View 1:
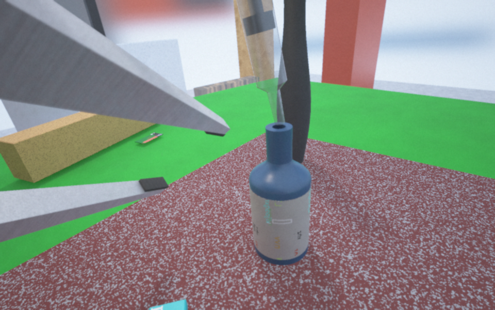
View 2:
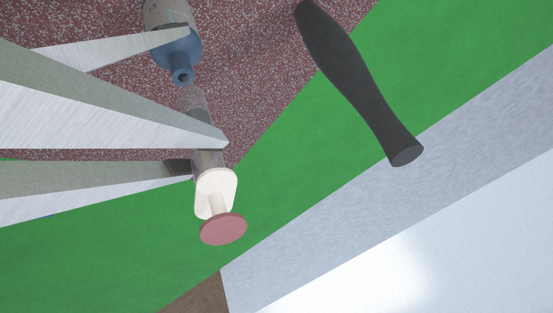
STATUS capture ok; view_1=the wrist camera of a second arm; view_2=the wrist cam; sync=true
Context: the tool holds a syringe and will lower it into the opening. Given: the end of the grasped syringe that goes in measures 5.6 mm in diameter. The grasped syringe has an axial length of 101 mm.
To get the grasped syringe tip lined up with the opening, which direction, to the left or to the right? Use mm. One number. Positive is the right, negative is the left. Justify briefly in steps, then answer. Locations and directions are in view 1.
Tip at (280, 123), opening at (278, 126)
Gap along the axis ≈ 0.9 mm
Pushed straight in, it lands at (280, 125)
Its miss has a component of 1.2 px to the right
Scale that way ≈ 2.27 px/mm
Offset = 1.2 / 2.27 = 0.5 mm
=> -0.5
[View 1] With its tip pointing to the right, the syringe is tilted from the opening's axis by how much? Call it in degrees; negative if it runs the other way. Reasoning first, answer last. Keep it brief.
Tip at (280, 123)
30 mm back along its center line: (265, 52)
If it were straight, that would be at (278, 50)
The difference has a component of 13.7 px to the left
At about 2.56 px/mm, that's 13.7 / 2.56 = 5.4 mm
Its back end leans asin(5.4 / 30) = 10° that way, so its tip points to the right
=> +10
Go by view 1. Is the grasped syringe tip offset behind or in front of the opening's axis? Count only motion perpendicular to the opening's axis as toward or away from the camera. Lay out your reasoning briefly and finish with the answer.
View 1: tip at (280, 123), opening at (278, 126)
View 2: tip at (187, 79), opening at (183, 77)
Let g be the gap along the axis, d the offset away from view 1's camera, and s the offset to the right in view 1
s ≈ 0.5 mm
In view 1 it looks 1.5 mm out along the axis: 0.94 g + 0.35 d = 1.5
In view 2 it looks 1.8 mm across the axis (right is positive): 1.0 d - 0.02 s = 1.8
Solving: g = 0.9 mm, d = 1.8 mm
=> behind
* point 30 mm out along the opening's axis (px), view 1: (277, 53)
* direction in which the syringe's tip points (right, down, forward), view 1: [0.25, 0.86, 0.44]
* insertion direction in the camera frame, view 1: [0.07, 0.89, 0.46]
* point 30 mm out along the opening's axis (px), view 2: (192, 116)
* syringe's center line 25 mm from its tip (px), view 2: (193, 103)
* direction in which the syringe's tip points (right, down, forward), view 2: [-0.31, -0.66, 0.69]
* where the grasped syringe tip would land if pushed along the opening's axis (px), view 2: (186, 77)
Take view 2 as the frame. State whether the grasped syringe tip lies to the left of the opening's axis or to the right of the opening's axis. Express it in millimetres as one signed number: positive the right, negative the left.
+1.8
